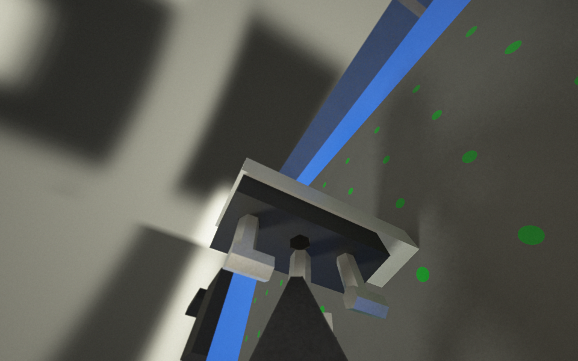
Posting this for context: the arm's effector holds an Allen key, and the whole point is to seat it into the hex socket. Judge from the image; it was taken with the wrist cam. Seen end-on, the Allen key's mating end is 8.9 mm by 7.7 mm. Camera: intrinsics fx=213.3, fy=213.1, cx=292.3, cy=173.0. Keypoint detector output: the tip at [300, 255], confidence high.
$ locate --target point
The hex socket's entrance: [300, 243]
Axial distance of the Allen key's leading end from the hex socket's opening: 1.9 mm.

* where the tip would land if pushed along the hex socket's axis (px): [300, 252]
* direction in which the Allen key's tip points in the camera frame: [0.06, -0.38, 0.92]

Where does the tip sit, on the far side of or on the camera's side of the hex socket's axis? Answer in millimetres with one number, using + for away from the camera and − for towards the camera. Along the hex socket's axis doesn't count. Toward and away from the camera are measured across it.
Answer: 6

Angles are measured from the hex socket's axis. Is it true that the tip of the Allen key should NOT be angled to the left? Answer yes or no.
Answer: no

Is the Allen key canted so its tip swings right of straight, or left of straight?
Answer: Right
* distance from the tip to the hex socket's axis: 6 mm
